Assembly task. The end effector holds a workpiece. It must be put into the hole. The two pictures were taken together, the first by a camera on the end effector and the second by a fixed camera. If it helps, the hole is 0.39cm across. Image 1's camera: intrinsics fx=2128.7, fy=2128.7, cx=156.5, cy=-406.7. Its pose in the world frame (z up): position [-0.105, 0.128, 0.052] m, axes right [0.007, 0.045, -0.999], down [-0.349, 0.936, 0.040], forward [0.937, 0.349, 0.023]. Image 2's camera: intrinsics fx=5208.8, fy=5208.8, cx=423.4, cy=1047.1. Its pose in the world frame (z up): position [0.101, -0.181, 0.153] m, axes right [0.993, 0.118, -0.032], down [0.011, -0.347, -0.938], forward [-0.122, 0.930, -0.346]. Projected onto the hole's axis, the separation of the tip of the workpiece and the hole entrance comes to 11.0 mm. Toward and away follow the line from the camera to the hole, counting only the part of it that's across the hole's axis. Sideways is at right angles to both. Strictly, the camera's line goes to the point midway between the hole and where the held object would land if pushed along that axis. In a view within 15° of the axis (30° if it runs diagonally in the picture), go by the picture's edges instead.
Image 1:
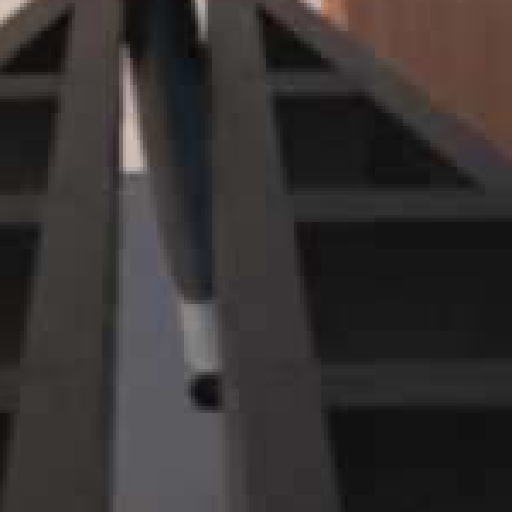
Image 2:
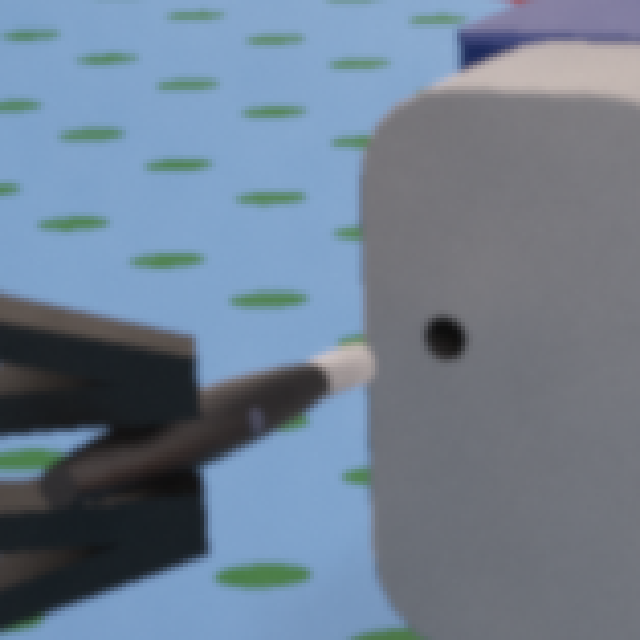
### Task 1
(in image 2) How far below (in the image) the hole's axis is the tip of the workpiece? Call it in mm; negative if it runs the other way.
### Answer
-1.7

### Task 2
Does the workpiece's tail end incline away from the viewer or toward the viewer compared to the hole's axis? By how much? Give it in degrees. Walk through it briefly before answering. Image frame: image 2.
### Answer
Tip at (356, 364)
50 mm back along its center line: (92, 472)
If it were straight, that would be at (94, 505)
The difference has a component of 13.5 px toward the viewer
At about 11.21 px/mm, that's 13.5 / 11.21 = 1.2 mm
Its tail end leans asin(1.2 / 50) = 1° that way, so its tip points away from the viewer
=> Toward, 1°

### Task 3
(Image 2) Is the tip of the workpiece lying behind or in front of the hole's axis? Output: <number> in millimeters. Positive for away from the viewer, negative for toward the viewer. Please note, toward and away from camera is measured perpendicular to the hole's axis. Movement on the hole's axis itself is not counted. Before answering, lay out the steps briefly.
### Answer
Image 2: tip at (356, 364), hole at (445, 338)
Image 1: tip at (208, 353), hole at (210, 391)
Let g be the gap along the axis, d the offset away from image 2's camera, and s the offset downward in image 2
s ≈ -1.7 mm
In image 2 it looks 7.7 mm out along the axis: 0.44 g + 0.9 d = 7.7
In image 1 it looks 3.0 mm out along the axis: 0.54 g - 0.74 d + 0.39 s = 3.0
Solving: g = 11.1 mm, d = 3.1 mm
=> 3.1

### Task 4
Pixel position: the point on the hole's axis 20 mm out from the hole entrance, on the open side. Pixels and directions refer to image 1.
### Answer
(203, 253)

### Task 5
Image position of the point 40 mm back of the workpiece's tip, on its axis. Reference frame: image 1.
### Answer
(163, 35)

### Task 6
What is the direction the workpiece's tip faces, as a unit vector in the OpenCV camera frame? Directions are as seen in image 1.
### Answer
[0.10, 0.80, 0.60]

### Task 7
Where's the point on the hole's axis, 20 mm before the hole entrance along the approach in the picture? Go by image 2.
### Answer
(352, 389)

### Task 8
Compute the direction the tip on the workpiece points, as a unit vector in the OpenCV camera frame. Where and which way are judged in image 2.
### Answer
[0.39, -0.28, 0.87]

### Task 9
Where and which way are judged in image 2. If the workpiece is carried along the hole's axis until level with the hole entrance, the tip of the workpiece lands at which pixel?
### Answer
(407, 336)

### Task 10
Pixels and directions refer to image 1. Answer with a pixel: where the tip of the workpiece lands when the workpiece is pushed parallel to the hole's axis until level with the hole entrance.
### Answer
(212, 428)

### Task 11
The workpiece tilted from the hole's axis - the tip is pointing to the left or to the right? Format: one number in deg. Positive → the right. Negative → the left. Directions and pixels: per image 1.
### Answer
3

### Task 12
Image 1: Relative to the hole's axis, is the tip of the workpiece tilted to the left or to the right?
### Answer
Right
